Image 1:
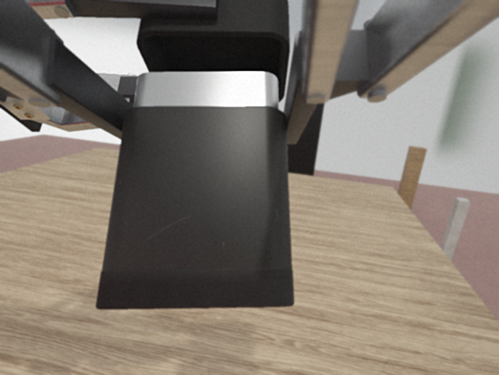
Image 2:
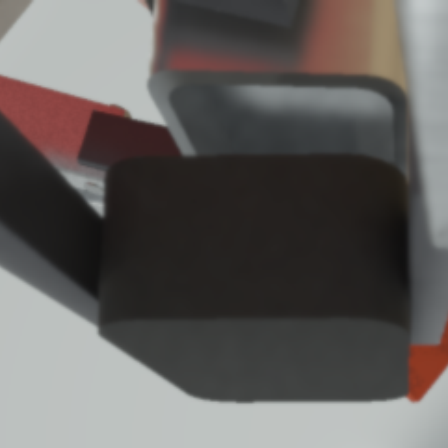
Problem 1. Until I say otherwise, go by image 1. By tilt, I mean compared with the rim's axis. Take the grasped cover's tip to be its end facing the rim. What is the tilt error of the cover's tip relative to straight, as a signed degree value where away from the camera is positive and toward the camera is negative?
-2.3°
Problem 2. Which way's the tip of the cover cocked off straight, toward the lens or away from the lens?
Toward
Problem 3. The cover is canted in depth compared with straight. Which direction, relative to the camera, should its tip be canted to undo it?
Away from the camera
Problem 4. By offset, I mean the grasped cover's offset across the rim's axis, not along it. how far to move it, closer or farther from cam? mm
farther, 2.8 mm
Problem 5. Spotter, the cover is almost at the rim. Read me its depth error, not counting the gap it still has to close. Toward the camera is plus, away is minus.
+2.8 mm
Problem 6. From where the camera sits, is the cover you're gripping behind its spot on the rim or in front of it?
In front
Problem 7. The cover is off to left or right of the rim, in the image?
Right
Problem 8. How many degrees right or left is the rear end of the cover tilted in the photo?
1.6° right.
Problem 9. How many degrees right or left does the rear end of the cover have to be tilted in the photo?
1.6° left.
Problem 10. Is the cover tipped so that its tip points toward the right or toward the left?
Its tip points toward the left.
